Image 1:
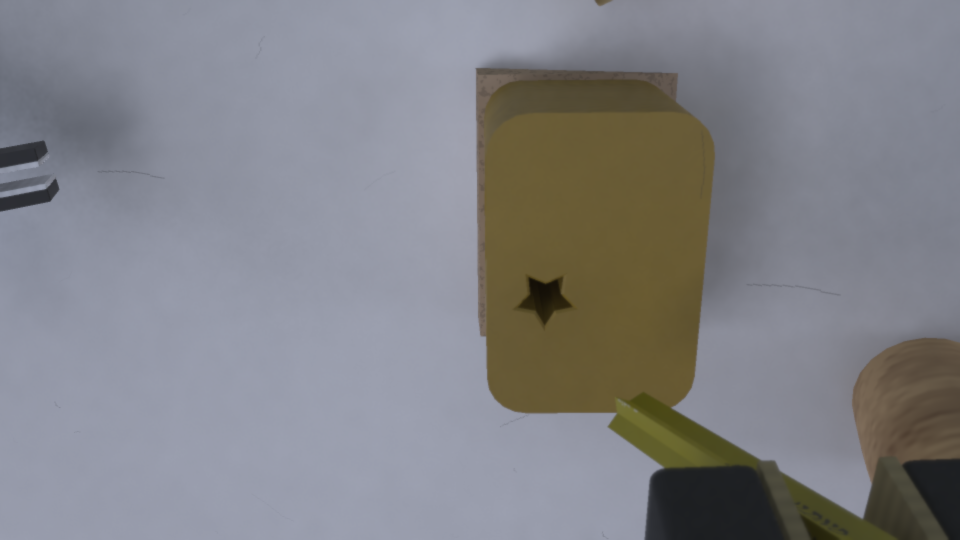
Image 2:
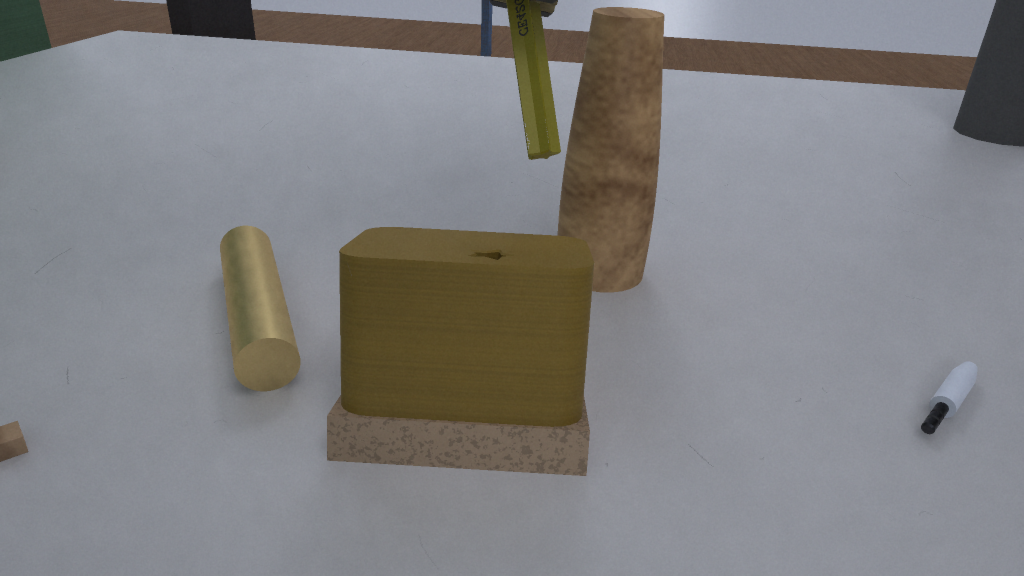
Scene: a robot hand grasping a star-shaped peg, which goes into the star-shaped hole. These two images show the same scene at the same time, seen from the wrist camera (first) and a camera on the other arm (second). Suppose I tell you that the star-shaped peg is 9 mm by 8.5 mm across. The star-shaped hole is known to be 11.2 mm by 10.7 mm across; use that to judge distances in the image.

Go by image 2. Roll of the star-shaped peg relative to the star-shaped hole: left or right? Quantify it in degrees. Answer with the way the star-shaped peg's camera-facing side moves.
Right, 2 deg

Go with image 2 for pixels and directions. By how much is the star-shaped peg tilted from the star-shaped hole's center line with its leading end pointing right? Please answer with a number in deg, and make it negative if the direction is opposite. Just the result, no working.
+11

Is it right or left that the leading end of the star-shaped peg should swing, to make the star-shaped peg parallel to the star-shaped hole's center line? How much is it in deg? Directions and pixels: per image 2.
Left, 11 deg

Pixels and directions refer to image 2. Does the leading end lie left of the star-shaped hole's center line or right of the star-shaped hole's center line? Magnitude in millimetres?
Right, 12.2 mm

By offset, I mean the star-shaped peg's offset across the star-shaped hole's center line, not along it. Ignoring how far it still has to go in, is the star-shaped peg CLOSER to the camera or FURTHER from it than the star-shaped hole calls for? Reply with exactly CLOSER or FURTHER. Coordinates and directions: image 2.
FURTHER

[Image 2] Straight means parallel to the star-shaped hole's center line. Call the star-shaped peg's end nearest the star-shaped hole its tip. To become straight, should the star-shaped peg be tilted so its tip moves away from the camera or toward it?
It should be tilted so its tip moves away from the camera.

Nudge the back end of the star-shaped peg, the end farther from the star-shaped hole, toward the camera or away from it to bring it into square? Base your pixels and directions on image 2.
Toward the camera
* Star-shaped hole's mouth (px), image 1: (545, 299)
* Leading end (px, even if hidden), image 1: (628, 414)
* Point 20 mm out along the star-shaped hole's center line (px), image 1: (554, 343)
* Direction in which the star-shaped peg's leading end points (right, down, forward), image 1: [-0.31, -0.15, 0.94]
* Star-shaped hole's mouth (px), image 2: (490, 253)
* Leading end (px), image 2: (543, 156)
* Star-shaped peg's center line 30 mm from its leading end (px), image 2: (527, 44)
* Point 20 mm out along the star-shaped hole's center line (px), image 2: (493, 173)
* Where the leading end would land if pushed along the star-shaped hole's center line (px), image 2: (538, 246)
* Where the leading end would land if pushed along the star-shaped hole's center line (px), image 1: (609, 353)

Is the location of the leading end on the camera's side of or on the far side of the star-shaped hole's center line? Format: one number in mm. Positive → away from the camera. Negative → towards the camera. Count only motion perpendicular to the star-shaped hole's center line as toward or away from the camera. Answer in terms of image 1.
+15.0
